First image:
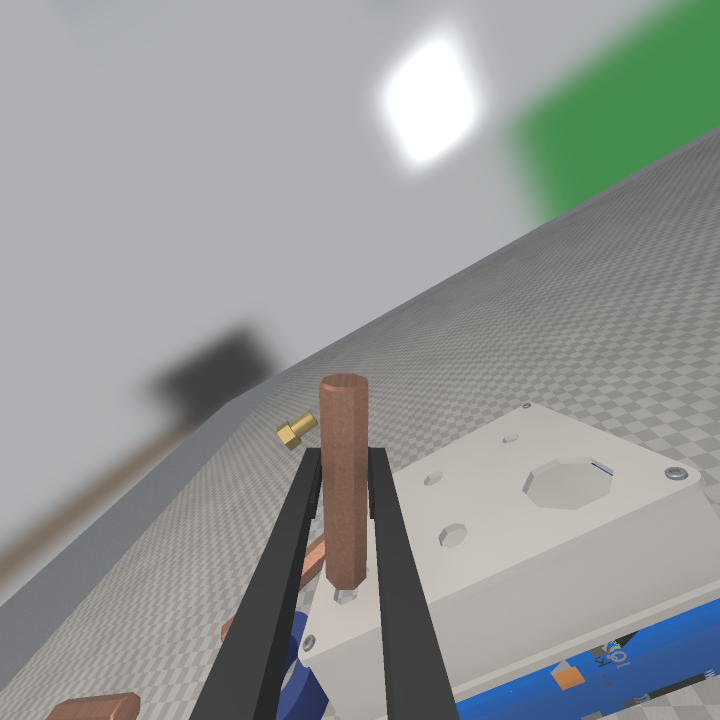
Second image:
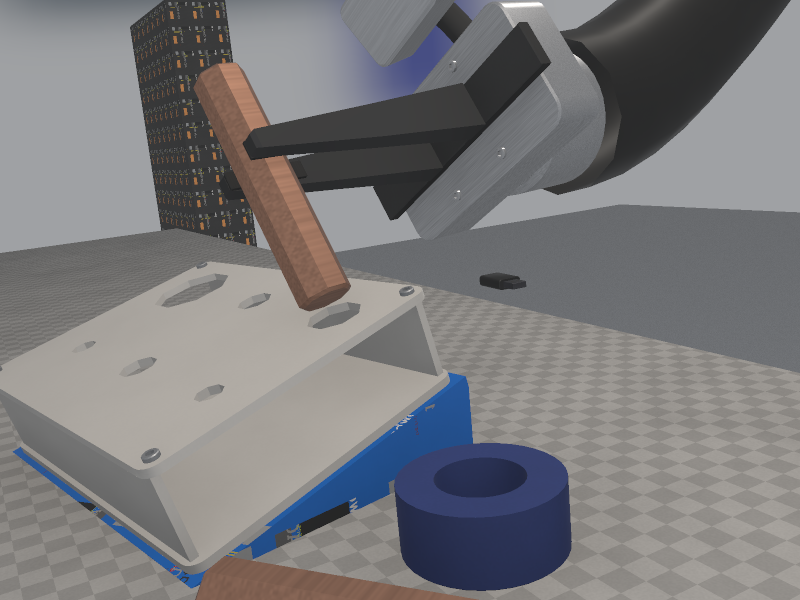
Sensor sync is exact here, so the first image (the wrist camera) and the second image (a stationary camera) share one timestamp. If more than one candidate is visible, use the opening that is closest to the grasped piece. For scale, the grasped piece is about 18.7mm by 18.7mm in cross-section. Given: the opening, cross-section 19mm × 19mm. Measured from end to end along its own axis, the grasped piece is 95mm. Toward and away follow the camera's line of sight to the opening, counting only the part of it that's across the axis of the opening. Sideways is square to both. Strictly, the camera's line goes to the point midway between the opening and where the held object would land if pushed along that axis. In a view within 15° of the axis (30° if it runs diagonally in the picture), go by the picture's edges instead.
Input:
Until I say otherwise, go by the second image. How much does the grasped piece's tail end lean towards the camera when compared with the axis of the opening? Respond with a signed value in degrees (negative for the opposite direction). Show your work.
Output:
If it were straight, the grasped piece would be seen about 70° from end-on
It's seen about 104° from end-on
Its tail end leans 104 - 70 = 34° away from the camera, so its tip points towards the camera
Answer: -34

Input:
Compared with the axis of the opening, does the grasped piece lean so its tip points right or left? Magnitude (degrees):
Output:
Right, 6 degrees
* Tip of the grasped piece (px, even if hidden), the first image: (346, 571)
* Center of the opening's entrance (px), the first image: (351, 583)
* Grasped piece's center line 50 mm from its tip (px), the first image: (345, 480)
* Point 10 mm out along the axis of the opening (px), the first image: (340, 565)
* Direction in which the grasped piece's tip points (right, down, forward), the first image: [0.00, 0.97, 0.25]
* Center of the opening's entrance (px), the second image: (334, 315)
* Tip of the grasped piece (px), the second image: (326, 299)
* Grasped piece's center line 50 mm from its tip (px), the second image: (267, 179)
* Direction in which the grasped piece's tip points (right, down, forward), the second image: [0.45, 0.87, -0.20]
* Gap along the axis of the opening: 6.2 mm
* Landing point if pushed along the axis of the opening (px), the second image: (332, 315)
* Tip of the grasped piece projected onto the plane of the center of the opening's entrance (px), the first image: (353, 582)

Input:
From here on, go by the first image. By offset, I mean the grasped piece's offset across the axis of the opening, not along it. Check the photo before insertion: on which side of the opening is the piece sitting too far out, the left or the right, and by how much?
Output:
The right, 0.8 mm

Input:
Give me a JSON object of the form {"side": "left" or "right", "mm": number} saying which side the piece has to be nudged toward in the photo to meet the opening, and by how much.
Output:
{"side": "left", "mm": 0.8}

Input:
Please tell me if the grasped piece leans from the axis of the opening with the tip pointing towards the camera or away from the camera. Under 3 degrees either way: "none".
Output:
Away

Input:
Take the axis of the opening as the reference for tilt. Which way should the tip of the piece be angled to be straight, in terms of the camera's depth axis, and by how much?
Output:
Toward the camera, 27°
